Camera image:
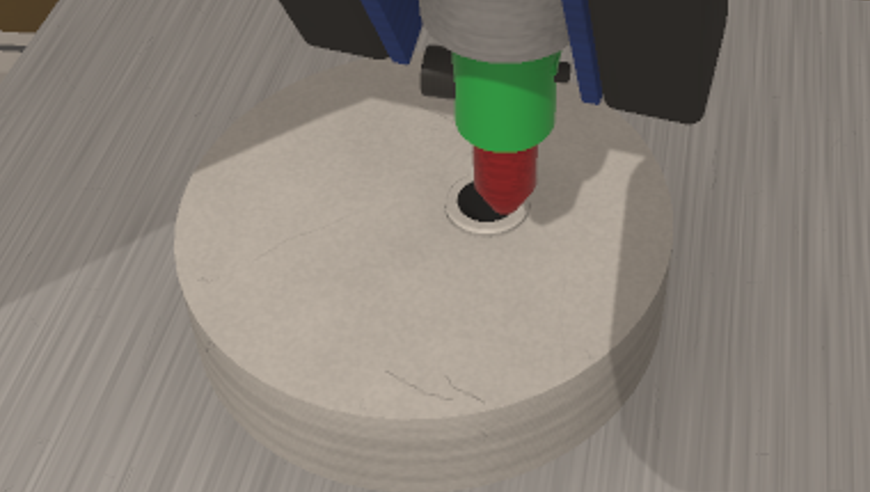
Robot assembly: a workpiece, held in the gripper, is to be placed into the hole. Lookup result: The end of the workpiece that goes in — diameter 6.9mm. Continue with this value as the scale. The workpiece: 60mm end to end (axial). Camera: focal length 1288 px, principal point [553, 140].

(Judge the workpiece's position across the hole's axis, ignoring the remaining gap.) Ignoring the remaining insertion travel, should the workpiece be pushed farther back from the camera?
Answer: Yes.
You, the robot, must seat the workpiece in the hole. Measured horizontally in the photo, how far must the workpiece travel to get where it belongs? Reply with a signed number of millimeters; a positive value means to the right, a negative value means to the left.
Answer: -2 mm
